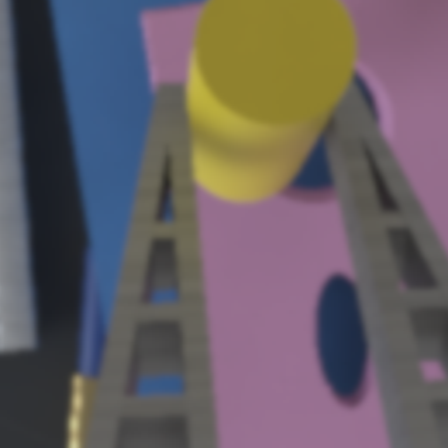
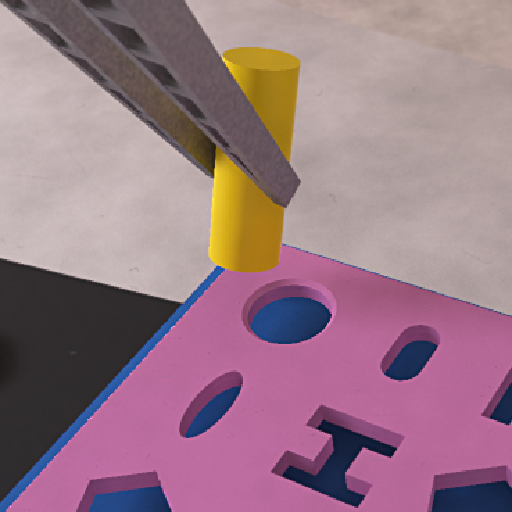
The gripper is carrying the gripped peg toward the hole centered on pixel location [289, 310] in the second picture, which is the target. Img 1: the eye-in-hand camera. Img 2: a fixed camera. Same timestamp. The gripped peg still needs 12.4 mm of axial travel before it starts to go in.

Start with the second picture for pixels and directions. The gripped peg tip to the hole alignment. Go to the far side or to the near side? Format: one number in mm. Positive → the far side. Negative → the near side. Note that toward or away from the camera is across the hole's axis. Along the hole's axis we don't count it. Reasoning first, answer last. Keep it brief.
Tip at (244, 256), hole at (289, 310)
Gap along the axis ≈ 12.4 mm
Pushed straight in, it lands at (251, 292)
Its miss has a component of 23.6 px to the far side
Scale that way ≈ 2.65 px/mm
Offset = 23.6 / 2.65 = 8.9 mm
=> -8.9
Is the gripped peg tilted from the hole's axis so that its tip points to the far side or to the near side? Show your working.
If it were straight, the gripped peg would be seen about 50° from end-on
It's seen about 64° from end-on
Its rear end leans 64 - 50 = 14° to the far side, so its tip points to the near side
=> near side
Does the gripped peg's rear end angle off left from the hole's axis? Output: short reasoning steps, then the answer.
Tip at (244, 256)
50 mm back along its center line: (261, 58)
If it were straight, that would be at (211, 84)
The difference has a component of 54.1 px right
At about 4.48 px/mm, that's 54.1 / 4.48 = 12.1 mm
Its rear end leans asin(12.1 / 50) = 14° that way, so its tip points left
=> no
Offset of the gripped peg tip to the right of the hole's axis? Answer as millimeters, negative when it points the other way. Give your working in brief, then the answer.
Tip at (244, 256), hole at (289, 310)
Gap along the axis ≈ 12.4 mm
Pushed straight in, it lands at (251, 292)
Its miss has a component of 34.3 px left
Scale that way ≈ 3.92 px/mm
Offset = 34.3 / 3.92 = 8.8 mm
=> -8.8
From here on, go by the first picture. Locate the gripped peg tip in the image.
(243, 141)
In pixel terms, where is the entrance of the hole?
(316, 126)
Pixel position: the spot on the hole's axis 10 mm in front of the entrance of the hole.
(326, 135)
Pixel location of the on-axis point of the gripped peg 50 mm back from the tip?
(275, 45)
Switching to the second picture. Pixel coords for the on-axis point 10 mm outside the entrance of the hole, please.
(284, 281)
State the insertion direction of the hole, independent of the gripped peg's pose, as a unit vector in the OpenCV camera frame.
[0.09, 0.69, 0.71]
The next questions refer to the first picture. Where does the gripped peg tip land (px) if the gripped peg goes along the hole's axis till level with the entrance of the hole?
(236, 130)
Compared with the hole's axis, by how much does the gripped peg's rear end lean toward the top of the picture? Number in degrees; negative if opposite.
20
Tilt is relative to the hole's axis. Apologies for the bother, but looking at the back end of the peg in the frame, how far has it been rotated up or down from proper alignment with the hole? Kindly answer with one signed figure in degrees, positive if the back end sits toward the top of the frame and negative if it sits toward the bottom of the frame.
+20°
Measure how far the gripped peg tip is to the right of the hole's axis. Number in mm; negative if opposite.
-12.4
